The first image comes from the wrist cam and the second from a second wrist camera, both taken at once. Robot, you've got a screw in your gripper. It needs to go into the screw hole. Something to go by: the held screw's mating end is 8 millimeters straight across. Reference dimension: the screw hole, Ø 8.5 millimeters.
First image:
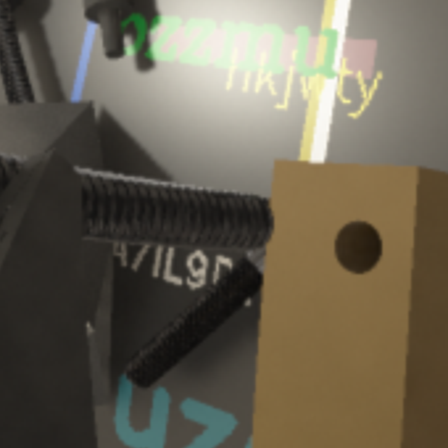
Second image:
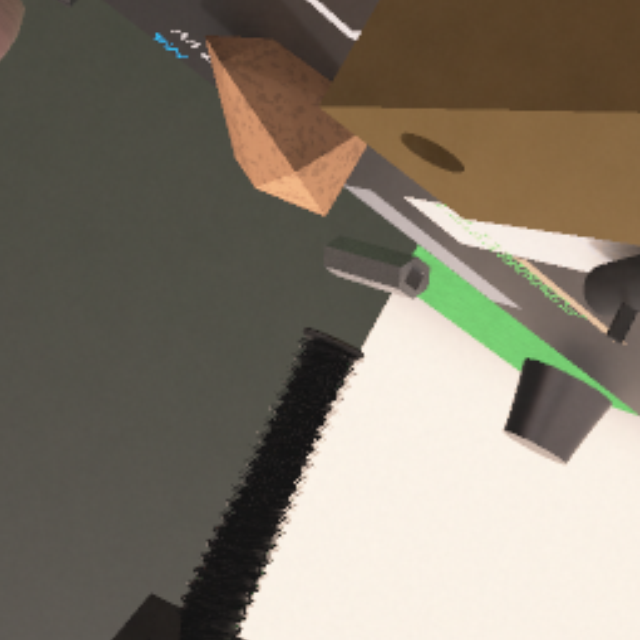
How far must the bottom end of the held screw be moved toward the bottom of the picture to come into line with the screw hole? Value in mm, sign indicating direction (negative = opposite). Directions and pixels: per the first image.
2.3
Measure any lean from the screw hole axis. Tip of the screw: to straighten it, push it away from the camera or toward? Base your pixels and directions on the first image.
Away
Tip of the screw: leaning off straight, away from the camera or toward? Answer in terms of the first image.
Toward
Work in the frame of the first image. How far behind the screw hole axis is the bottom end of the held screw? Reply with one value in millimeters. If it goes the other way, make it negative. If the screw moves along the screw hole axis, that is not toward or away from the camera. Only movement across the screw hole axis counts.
2.1
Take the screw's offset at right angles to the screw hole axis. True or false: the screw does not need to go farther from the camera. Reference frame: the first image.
True
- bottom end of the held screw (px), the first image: (253, 223)
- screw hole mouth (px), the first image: (358, 247)
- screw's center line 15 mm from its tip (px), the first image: (170, 215)
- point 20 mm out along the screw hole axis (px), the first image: (282, 242)
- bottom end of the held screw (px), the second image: (335, 340)
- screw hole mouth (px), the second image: (431, 153)
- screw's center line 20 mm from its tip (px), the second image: (261, 502)
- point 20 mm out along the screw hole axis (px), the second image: (349, 302)
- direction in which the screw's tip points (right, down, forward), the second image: [0.40, -0.90, 0.15]
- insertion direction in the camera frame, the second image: [0.47, -0.86, 0.18]
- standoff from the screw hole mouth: 24.2 mm
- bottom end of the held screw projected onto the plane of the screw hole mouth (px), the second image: (433, 162)
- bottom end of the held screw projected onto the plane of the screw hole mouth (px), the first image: (347, 232)
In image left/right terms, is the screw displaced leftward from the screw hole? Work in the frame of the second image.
No
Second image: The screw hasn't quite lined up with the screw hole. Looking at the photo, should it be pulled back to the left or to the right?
It should be pulled back to the left.
